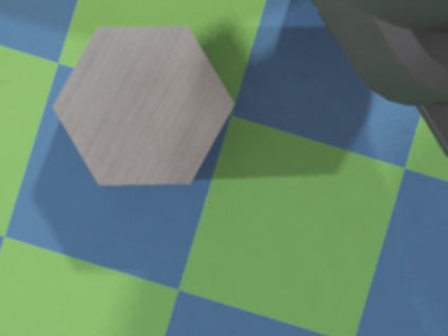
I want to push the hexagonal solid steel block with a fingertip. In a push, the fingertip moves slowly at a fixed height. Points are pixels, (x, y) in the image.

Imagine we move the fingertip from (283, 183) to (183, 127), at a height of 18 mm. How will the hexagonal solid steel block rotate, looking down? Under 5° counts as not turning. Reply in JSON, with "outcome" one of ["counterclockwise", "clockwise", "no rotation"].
{"outcome": "no rotation"}
